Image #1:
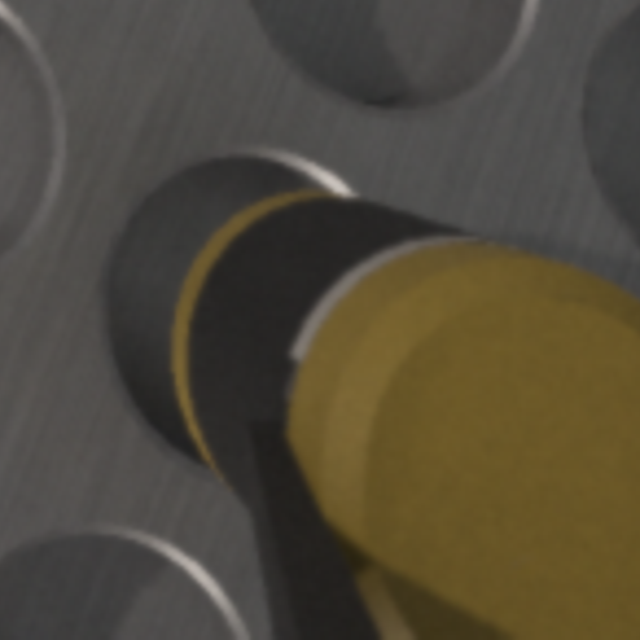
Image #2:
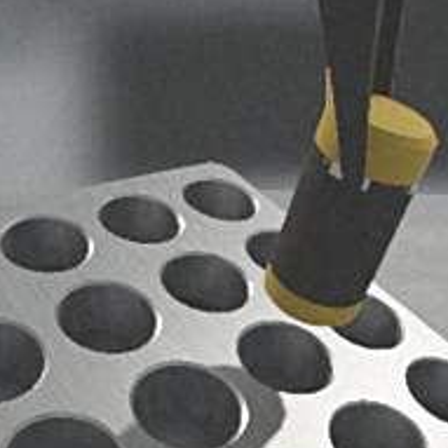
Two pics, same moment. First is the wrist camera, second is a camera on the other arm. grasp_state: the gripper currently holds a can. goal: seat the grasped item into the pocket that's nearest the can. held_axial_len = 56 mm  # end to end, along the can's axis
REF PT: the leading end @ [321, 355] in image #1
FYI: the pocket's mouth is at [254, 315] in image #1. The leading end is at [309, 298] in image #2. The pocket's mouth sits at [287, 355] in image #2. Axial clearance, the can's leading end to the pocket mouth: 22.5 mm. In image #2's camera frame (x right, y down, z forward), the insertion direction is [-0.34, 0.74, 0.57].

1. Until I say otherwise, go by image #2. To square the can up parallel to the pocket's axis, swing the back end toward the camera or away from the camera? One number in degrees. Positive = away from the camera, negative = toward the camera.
0
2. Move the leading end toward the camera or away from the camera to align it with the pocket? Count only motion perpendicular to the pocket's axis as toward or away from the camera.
Away
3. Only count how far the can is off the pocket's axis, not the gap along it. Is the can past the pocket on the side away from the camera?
No
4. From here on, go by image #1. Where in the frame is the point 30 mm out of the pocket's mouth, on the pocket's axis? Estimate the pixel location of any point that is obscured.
[332, 365]
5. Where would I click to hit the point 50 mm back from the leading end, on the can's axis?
[519, 484]
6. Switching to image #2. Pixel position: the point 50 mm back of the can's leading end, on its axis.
[377, 134]
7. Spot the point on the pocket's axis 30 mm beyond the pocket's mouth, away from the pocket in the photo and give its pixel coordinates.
[320, 275]
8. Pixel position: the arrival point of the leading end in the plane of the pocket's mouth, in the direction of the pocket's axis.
[285, 357]
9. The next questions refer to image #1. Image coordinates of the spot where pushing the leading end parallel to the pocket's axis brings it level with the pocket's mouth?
[264, 319]
